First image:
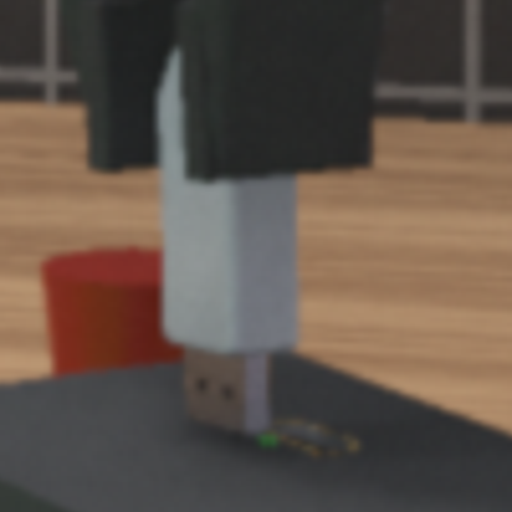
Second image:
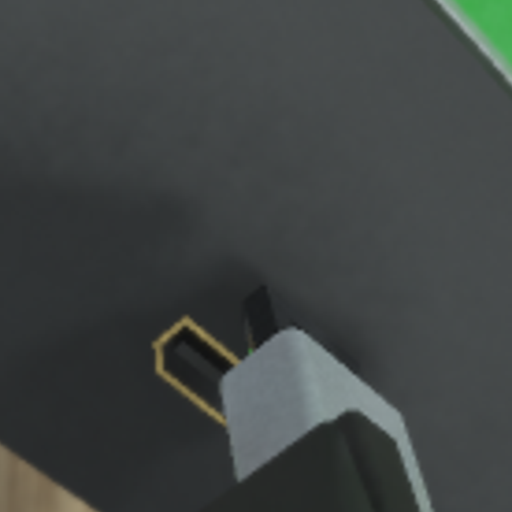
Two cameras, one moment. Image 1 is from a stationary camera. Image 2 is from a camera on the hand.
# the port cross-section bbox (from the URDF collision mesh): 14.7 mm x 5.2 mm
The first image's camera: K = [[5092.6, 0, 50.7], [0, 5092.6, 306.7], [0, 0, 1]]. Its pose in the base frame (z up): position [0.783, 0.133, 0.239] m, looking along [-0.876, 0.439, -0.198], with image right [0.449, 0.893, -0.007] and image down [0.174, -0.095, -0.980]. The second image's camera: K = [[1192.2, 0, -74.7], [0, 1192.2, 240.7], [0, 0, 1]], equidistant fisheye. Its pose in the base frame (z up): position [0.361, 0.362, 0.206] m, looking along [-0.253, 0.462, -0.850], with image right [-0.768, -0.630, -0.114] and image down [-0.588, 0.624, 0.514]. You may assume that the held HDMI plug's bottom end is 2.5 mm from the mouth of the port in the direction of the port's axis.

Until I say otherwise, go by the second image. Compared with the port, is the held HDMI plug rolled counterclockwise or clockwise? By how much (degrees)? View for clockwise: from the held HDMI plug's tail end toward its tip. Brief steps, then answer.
Across its tip, its midline runs from (277, 350) to (313, 321)
Matched to the port, that would run from (277, 350) to (313, 321)
So it's rolled about 0°
Answer: 0°
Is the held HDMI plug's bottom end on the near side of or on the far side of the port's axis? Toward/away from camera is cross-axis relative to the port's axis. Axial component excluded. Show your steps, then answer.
The second image: tip at (295, 336), port at (217, 382)
The first image: tip at (233, 424), port at (310, 437)
Let g be the gap along the axis, d the offset away from the second image's camera, and s the offset to the right in the second image
s ≈ 8.1 mm
In the second image it looks -3.2 mm out along the axis: 0.62 g + 0.78 d - 0.04 s = -3.2
In the first image it looks 1.3 mm out along the axis: 0.97 g + 0.22 d + 0.01 s = 1.3
Solving: g = 2.6 mm, d = -5.7 mm
Answer: near side
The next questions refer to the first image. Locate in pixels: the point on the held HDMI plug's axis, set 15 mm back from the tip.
(230, 290)
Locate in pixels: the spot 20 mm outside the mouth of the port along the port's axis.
(311, 260)
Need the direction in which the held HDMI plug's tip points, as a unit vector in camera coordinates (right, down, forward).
[0.03, 0.99, 0.14]
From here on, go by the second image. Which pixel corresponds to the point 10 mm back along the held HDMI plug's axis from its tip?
(314, 407)
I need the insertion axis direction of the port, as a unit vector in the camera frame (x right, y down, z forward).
[0.11, -0.51, 0.85]
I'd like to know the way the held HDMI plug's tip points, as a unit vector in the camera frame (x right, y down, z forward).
[0.07, -0.55, 0.83]
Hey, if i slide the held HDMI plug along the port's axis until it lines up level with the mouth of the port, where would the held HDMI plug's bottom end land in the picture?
(291, 320)
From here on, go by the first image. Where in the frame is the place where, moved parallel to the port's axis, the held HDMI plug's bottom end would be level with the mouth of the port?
(233, 447)
